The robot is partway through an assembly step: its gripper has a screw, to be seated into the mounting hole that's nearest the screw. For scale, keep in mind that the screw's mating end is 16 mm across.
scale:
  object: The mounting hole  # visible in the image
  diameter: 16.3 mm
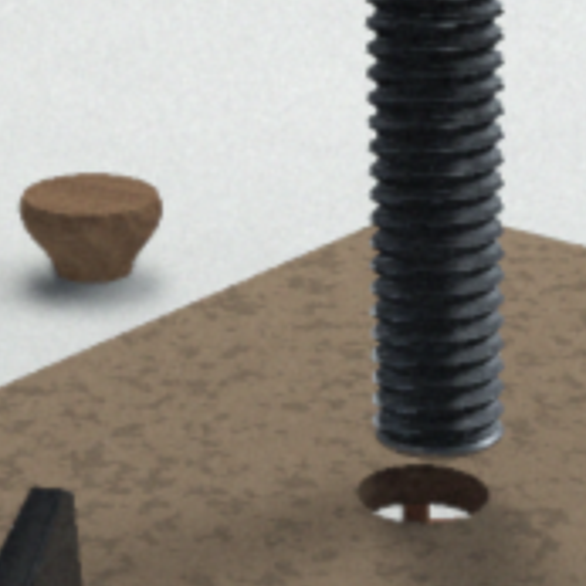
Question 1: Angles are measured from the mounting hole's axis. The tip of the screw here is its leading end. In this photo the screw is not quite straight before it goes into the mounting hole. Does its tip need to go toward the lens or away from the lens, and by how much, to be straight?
Away from the lens, 2.8°

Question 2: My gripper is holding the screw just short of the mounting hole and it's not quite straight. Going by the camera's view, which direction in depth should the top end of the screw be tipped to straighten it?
Toward the camera

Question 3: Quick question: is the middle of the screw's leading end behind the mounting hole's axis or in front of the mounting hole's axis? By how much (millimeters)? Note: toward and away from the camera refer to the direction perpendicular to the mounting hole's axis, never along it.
Behind, 0.6 mm

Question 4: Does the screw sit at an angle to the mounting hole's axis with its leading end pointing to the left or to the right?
Right

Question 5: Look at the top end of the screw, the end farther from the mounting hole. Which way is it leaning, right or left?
Left

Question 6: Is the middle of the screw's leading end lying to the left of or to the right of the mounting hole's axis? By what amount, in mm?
Right, 1.7 mm
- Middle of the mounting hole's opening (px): [423, 492]
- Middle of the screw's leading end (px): [438, 436]
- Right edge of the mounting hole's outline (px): [489, 494]
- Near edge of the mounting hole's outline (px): [421, 522]
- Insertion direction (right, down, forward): [-0.03, 0.88, 0.48]
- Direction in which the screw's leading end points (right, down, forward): [0.01, 0.90, 0.43]
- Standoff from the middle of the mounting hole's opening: 7.3 mm
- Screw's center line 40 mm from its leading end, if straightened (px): [450, 110]
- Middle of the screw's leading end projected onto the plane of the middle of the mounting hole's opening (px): [436, 491]
